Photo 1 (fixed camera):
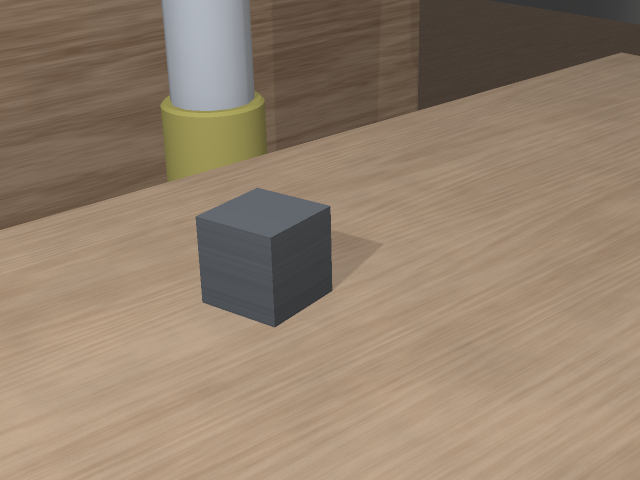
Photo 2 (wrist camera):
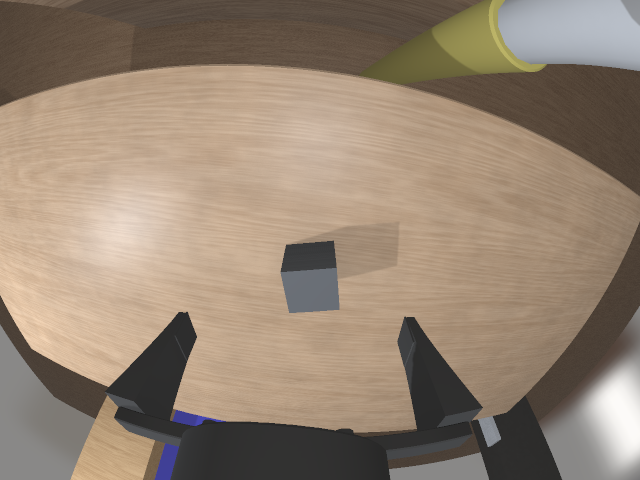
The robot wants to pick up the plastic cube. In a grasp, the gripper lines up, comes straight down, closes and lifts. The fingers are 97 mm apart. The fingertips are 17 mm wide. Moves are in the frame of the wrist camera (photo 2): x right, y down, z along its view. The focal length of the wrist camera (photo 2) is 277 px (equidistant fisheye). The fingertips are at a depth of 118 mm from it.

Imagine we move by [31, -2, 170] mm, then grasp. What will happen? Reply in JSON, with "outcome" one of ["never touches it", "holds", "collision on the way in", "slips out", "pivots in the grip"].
{"outcome": "collision on the way in"}

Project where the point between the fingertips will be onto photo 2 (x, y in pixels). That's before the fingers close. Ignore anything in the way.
[338, 276]

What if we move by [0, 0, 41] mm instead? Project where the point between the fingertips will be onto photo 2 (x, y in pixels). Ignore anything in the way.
[300, 308]

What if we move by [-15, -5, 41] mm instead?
[274, 299]

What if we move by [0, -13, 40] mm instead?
[299, 287]

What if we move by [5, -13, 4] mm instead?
[304, 300]

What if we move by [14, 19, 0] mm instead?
[325, 368]

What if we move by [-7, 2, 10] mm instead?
[281, 327]

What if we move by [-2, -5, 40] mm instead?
[296, 301]

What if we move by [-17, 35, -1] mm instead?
[260, 396]
